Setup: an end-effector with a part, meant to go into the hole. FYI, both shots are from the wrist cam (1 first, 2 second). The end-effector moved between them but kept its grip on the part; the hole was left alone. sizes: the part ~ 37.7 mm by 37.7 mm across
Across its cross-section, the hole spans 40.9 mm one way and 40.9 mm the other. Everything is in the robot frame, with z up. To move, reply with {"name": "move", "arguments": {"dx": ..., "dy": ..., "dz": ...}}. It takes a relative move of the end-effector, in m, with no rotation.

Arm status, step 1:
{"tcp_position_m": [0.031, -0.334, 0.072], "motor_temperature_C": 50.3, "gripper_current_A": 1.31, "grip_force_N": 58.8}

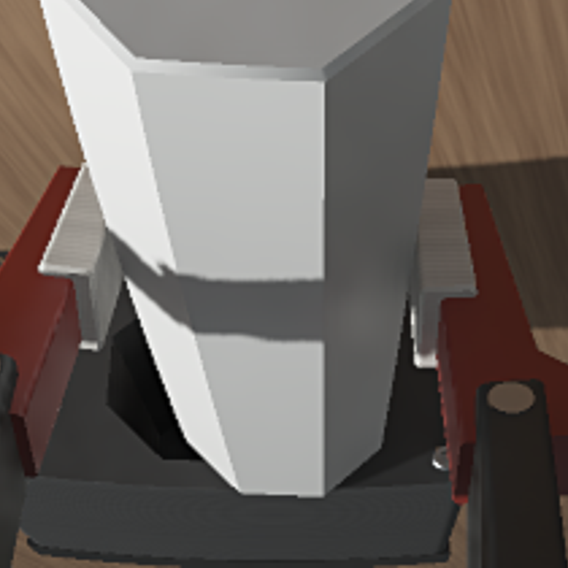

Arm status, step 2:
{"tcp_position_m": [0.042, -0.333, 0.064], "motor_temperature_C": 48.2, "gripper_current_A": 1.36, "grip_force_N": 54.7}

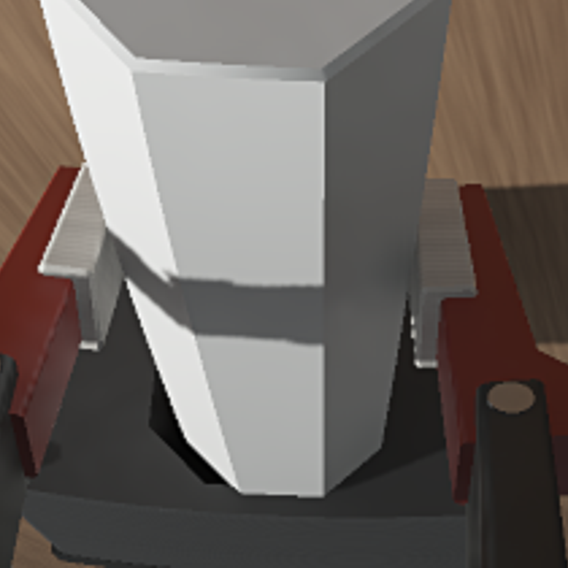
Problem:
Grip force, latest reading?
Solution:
54.7 N
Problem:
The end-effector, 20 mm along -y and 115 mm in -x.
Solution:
{"name": "move", "arguments": {"dx": -0.115, "dy": -0.020, "dz": 0.000}}
